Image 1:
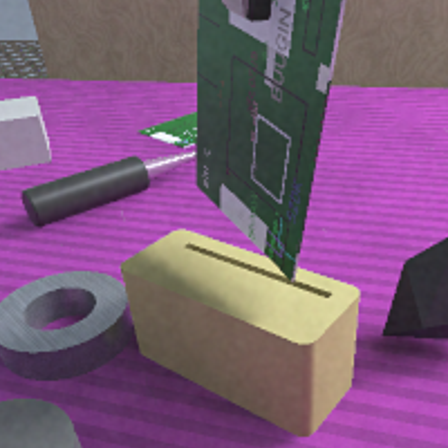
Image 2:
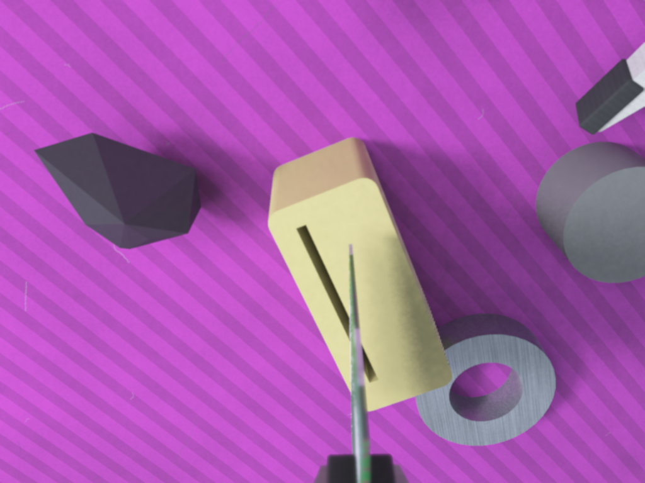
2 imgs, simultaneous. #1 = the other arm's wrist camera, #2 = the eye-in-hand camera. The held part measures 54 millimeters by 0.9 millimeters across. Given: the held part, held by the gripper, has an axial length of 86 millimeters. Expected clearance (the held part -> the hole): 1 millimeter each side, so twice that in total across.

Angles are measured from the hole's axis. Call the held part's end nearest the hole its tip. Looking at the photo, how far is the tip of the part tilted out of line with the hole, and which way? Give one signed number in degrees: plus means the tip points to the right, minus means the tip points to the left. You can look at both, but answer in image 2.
2°
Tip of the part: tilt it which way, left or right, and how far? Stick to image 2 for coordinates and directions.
2° to the left
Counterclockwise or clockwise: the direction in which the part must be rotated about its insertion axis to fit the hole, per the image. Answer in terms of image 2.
counterclockwise
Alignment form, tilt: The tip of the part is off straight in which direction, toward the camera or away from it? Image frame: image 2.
The tip is off straight by 10° away from the camera.
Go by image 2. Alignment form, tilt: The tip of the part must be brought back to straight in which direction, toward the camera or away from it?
The tip must be brought back 10° toward the camera.
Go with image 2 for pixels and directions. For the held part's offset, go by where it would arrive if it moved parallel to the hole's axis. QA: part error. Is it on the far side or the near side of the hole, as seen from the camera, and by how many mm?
Far side, 2 mm
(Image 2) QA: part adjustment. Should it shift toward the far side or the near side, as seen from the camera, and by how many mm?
Near side, 2 mm
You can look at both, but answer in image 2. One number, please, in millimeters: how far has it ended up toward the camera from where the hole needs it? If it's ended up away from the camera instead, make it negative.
-2 mm
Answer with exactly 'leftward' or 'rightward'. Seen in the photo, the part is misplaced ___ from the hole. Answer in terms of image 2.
rightward
